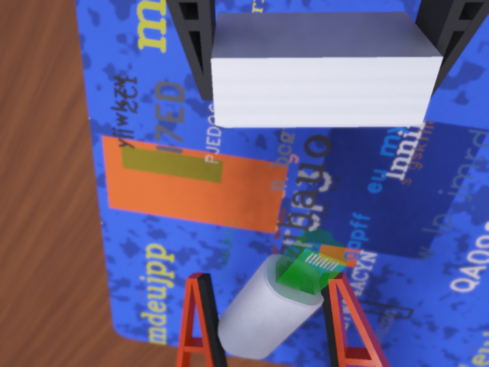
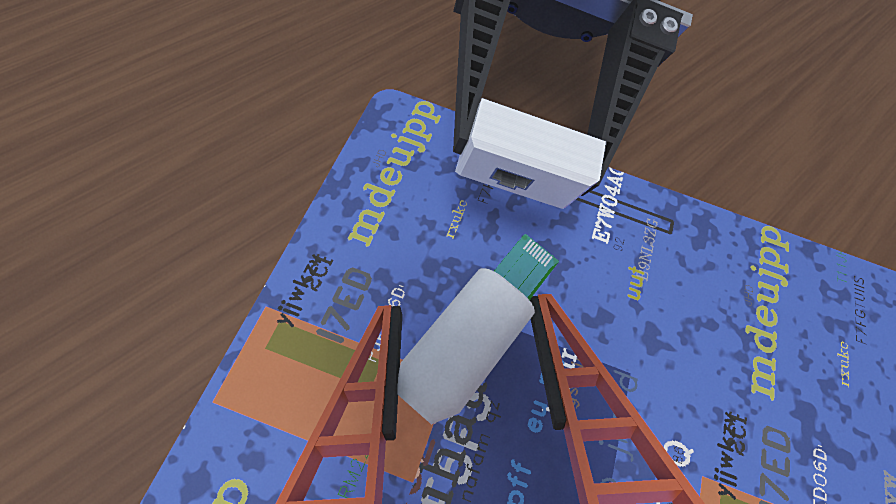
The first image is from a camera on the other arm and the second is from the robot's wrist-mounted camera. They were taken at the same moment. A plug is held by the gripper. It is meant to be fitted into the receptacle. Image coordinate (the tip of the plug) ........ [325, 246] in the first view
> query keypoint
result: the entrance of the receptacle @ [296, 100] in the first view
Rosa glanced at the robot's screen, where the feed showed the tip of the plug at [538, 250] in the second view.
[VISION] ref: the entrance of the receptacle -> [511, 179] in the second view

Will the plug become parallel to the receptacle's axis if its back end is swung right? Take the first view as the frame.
yes
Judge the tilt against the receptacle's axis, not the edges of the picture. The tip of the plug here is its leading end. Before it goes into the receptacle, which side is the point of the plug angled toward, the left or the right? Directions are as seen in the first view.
It's angled toward the right.
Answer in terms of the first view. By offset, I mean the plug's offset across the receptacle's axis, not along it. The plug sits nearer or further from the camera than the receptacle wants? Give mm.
Nearer, 17.3 mm.
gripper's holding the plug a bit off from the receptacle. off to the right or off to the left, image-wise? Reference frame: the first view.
to the right
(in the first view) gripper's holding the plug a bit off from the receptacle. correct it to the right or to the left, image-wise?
to the left
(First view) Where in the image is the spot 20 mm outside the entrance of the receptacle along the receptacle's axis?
[290, 167]
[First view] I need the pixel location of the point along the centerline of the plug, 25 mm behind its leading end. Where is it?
[277, 298]
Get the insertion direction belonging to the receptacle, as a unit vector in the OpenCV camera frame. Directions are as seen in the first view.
[-0.01, -0.76, -0.66]
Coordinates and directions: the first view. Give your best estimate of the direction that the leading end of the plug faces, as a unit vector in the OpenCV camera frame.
[0.42, -0.67, -0.61]
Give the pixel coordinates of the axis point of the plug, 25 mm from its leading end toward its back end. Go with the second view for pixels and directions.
[482, 320]
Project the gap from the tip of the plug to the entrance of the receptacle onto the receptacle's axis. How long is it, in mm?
29.0 mm
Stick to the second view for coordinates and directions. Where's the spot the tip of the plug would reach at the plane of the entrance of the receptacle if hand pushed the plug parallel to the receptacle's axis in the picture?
[556, 159]
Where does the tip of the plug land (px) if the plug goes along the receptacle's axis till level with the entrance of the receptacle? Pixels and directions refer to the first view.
[343, 149]
